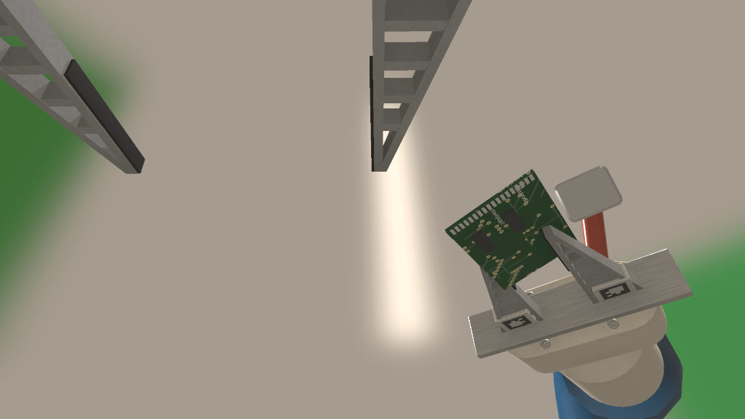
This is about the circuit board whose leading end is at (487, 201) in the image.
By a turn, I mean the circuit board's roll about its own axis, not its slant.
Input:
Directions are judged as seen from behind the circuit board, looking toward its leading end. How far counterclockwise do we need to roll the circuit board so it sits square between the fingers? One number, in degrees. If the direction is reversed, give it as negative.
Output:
14
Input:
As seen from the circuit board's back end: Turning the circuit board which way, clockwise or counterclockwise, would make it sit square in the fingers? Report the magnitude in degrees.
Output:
14 degrees counterclockwise
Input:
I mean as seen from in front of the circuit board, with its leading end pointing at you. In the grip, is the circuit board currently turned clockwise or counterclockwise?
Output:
counterclockwise
